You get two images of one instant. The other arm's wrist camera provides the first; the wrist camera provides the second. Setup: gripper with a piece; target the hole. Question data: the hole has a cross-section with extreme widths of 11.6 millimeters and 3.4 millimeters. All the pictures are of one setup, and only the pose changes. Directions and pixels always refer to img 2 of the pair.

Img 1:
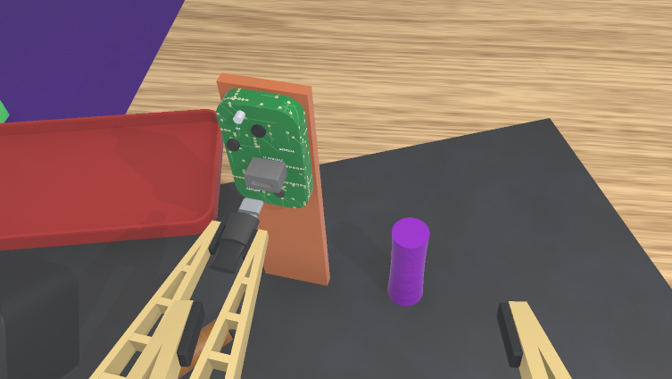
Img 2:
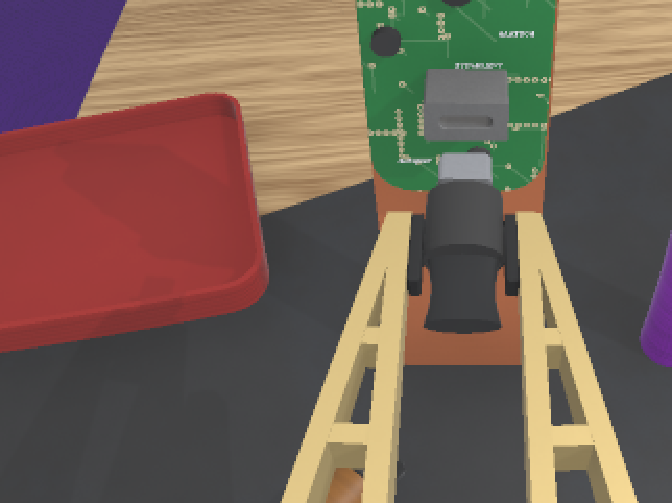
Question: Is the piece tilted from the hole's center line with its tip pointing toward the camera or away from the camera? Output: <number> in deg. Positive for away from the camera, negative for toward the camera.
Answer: 0
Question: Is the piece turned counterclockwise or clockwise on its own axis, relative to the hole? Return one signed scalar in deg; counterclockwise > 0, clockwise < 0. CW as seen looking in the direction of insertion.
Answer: 0

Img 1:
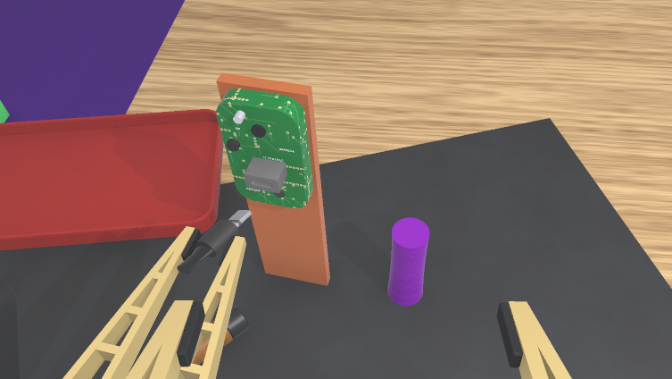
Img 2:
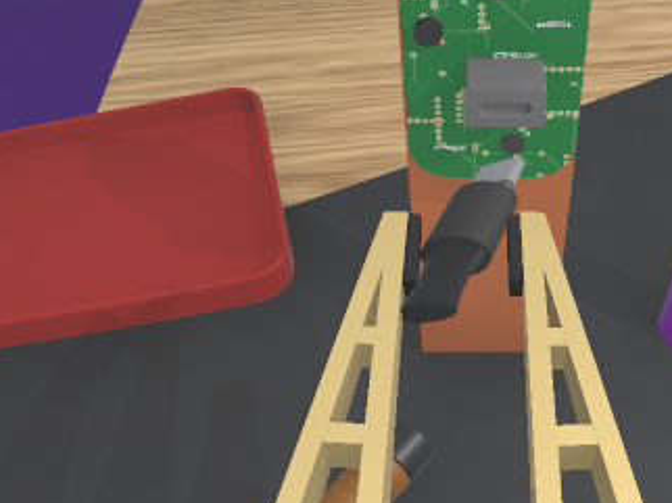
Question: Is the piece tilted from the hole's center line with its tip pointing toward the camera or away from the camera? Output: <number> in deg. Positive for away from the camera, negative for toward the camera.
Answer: 5
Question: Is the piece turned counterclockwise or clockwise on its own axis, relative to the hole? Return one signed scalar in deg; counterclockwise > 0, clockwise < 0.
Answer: 31

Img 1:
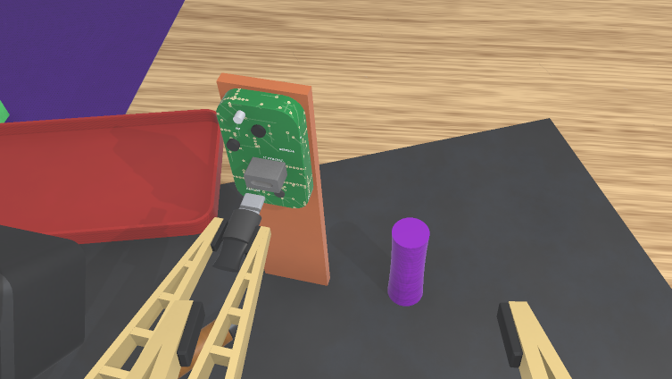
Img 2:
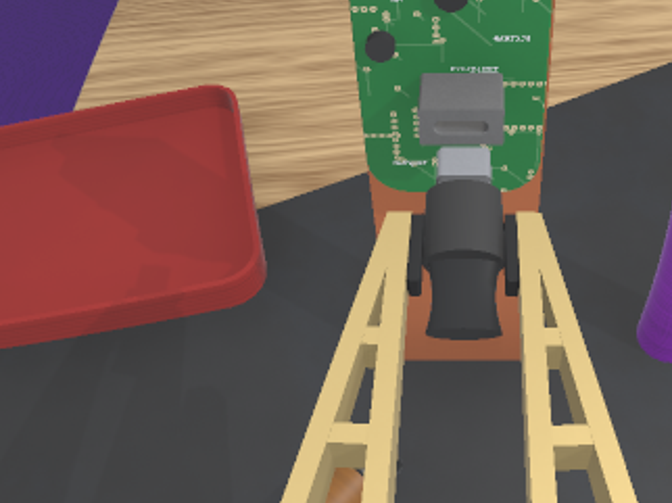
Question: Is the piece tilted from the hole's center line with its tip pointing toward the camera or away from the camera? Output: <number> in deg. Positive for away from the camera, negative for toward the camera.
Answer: -5
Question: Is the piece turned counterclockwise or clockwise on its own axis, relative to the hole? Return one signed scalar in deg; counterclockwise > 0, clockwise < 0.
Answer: -1

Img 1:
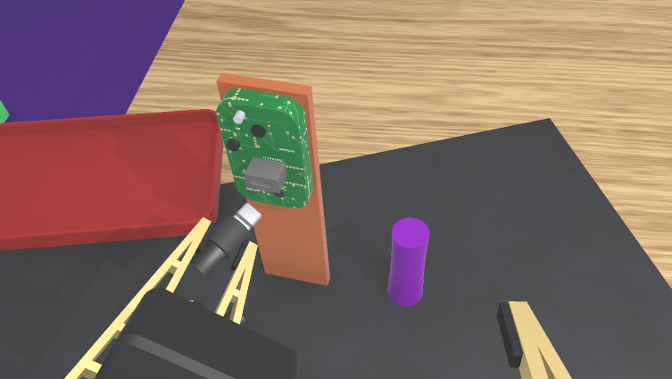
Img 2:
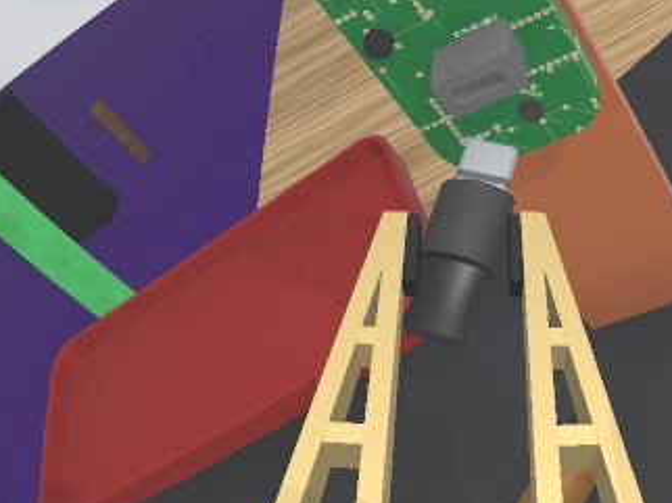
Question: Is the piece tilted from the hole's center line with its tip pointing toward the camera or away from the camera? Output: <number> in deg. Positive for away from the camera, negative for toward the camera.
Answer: -10
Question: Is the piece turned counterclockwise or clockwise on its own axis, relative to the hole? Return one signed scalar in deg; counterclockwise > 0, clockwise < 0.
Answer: -29

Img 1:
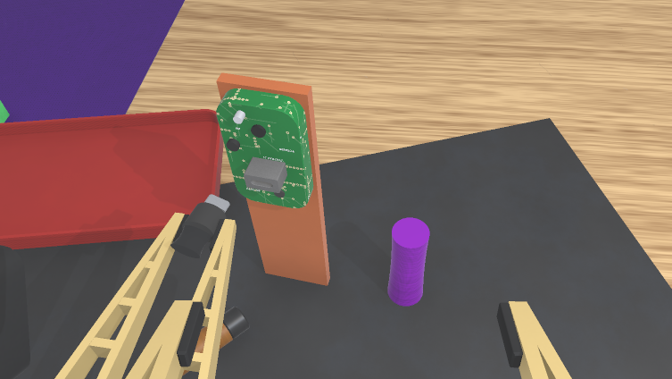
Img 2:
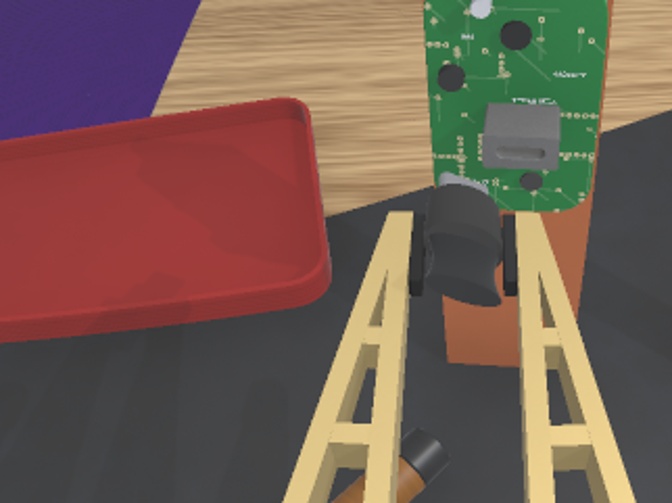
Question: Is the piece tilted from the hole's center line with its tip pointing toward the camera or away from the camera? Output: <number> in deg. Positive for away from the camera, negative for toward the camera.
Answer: 20
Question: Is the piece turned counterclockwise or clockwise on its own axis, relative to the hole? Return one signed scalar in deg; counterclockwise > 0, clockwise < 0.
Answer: -22
